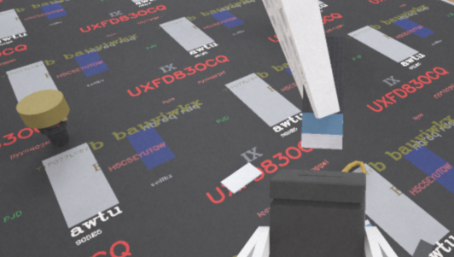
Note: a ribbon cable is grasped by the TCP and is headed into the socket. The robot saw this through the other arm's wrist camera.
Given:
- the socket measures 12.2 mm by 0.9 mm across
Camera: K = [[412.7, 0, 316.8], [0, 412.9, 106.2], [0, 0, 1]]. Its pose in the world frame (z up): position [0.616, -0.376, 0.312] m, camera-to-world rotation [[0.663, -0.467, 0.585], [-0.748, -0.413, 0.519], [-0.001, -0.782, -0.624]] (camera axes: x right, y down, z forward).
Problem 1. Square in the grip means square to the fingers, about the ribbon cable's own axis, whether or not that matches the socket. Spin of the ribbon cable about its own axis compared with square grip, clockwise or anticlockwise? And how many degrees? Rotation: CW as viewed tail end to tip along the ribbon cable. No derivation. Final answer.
clockwise, 24 degrees
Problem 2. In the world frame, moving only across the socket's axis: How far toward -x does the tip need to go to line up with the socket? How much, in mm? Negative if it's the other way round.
0.9
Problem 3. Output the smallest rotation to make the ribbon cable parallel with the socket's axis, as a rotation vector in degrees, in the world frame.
[0, -1, 0]
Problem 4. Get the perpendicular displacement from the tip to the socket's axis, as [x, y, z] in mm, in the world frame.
[-0.9, -0.3, 0.6]
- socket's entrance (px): (319, 175)
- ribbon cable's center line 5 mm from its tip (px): (322, 130)
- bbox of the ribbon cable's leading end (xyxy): [301, 147, 341, 149]
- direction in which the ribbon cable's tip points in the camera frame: [-0.03, 1.00, 0.04]
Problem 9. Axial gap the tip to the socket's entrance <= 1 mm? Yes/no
no
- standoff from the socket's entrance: 7.8 mm
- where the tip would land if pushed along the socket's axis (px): (321, 175)
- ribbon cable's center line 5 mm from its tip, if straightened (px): (321, 130)
